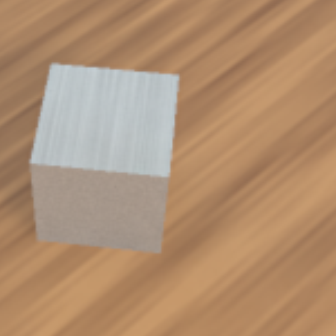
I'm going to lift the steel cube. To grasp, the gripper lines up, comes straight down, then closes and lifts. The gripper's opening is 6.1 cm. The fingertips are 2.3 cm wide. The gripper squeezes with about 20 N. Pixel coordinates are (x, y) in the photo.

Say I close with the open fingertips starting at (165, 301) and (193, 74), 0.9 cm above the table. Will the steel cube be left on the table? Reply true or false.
false
